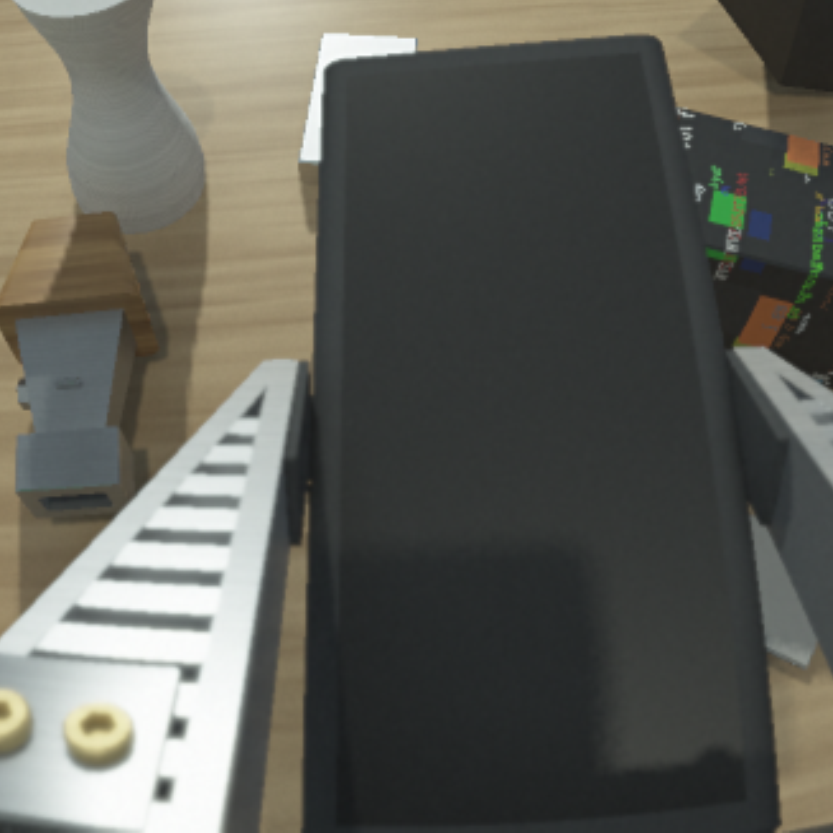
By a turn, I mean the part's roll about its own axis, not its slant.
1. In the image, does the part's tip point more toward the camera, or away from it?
Away
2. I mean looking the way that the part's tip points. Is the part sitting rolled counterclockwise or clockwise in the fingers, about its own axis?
Counterclockwise
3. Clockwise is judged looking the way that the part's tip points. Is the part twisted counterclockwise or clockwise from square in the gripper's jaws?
Counterclockwise
